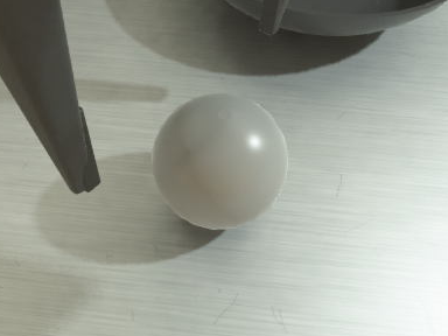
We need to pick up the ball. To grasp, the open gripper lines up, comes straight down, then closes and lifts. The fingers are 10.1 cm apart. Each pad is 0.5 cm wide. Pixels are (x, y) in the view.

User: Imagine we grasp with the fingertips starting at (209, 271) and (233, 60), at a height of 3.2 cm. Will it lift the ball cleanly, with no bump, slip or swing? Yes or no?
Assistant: Yes
